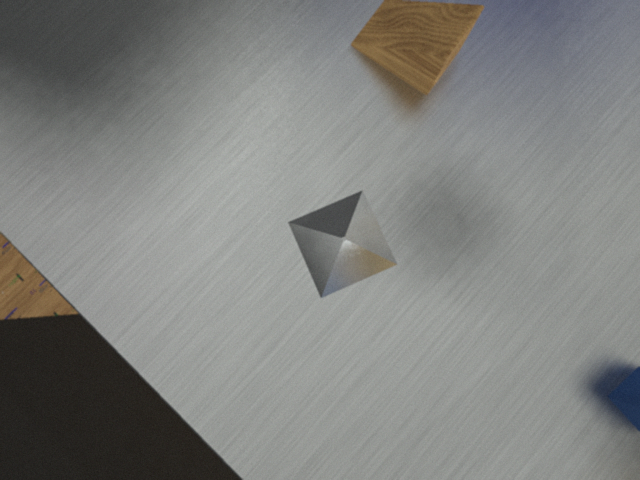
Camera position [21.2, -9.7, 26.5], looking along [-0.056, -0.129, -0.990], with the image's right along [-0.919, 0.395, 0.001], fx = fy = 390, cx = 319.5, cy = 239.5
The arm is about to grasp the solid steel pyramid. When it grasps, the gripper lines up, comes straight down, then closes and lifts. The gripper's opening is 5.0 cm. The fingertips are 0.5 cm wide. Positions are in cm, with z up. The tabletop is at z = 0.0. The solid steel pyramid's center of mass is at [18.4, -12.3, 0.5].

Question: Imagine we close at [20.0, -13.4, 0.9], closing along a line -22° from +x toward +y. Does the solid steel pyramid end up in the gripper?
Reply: No
